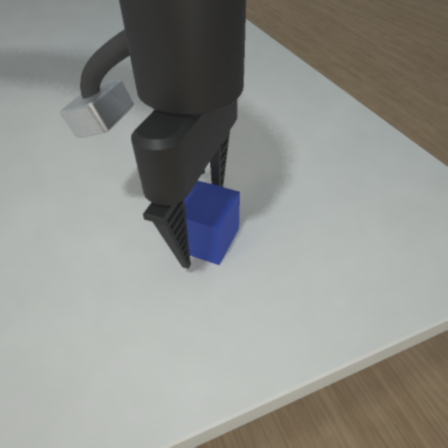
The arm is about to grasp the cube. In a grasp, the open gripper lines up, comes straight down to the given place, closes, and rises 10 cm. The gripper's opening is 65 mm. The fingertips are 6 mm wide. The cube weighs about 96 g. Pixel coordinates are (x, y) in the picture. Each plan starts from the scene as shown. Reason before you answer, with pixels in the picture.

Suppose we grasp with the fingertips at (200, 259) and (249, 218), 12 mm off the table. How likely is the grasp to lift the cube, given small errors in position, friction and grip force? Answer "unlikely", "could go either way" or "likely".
Way in: clear.
The fingers overlap it by 35 mm from their tips.
They meet a corner or a slope.
That's too steep for friction to hold.
Answer: unlikely

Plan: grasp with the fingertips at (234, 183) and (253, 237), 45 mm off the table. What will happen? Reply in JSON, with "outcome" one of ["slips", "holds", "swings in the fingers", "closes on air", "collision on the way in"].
Way in: clear.
The fingers overlap it by 3 mm from their tips.
They meet a corner or a slope.
That's too steep for friction to hold.
Answer: {"outcome": "slips"}

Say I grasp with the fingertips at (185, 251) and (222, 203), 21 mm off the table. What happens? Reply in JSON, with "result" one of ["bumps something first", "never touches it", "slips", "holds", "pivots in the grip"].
Way in: clear.
The fingers overlap it by 26 mm from their tips.
Width at the pads: 47 mm
Once gripped, the pads press on it head-on.
Weight: about 96 g
Center of mass: (205, 221), 2 mm horizontally from the middle of where it's gripped
The pads can hold that.
Answer: {"result": "holds"}

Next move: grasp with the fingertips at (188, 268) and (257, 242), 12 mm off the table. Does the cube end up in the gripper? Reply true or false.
Way in: clear.
The fingers overlap it by 35 mm from their tips.
They meet a corner or a slope.
That's too steep for friction to hold.
Answer: false

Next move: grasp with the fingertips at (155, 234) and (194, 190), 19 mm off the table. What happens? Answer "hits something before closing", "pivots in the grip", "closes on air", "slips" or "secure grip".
Way in: clear.
Between the pads: nothing. They close 4 mm to the side of it.
Answer: closes on air

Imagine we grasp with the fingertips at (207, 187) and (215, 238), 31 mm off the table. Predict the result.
Way in: a finger hits the cube at (217, 226).
Answer: A finger hits the cube on the way in.
